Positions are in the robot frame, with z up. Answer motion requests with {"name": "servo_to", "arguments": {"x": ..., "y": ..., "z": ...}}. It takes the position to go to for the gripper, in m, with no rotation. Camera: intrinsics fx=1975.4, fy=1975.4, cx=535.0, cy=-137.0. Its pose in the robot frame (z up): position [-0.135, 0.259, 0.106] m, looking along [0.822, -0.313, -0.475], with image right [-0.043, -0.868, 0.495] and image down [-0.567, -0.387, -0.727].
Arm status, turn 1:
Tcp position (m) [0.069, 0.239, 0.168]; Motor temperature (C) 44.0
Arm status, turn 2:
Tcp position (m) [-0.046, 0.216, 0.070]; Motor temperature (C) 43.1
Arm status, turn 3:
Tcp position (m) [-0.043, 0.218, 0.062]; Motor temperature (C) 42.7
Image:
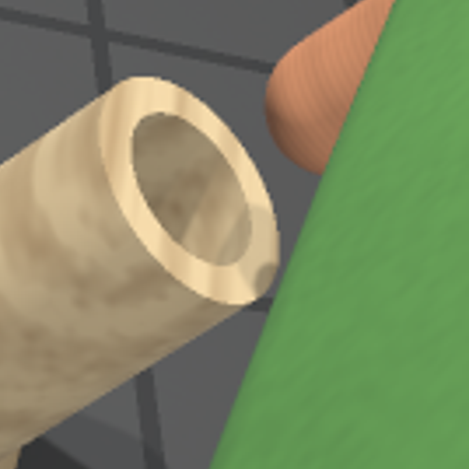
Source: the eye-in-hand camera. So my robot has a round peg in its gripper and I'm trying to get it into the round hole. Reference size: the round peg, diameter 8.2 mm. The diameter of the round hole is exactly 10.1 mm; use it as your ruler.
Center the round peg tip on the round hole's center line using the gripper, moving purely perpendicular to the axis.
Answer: {"name": "servo_to", "arguments": {"x": -0.043, "y": 0.219, "z": 0.062}}

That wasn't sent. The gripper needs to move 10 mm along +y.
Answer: {"name": "servo_to", "arguments": {"x": -0.043, "y": 0.228, "z": 0.062}}

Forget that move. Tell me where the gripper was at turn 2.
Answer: [-0.046, 0.216, 0.070]

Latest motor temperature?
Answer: 42.7 C
